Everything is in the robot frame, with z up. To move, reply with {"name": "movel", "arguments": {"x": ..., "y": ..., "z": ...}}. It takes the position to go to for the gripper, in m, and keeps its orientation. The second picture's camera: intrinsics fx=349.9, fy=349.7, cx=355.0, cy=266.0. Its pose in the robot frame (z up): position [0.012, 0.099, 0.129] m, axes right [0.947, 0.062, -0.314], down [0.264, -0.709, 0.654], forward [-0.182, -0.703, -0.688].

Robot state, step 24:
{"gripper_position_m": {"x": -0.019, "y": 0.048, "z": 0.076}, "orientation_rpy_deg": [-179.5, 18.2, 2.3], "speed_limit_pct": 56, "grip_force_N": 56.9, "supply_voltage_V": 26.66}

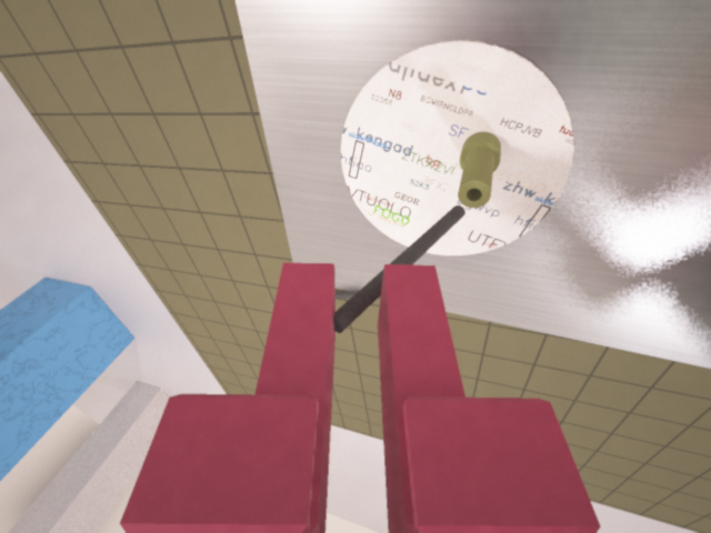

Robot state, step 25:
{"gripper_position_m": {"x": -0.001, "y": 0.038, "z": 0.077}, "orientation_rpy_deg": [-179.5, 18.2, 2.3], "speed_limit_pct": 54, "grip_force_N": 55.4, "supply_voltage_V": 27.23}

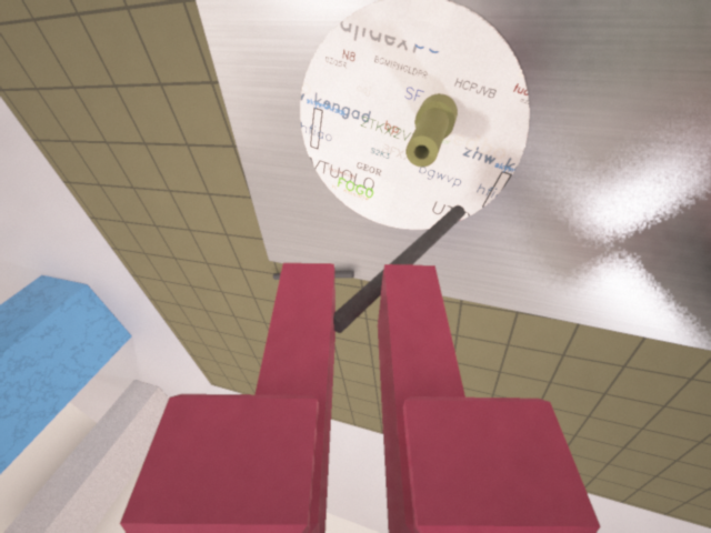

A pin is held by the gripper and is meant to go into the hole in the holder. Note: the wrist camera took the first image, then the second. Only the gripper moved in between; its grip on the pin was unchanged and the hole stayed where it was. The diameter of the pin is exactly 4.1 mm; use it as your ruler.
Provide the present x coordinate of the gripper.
-0.001 m
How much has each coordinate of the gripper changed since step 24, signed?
{"x": 0.018, "y": -0.010, "z": 0.001}
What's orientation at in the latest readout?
[-179.5, 18.2, 2.3]
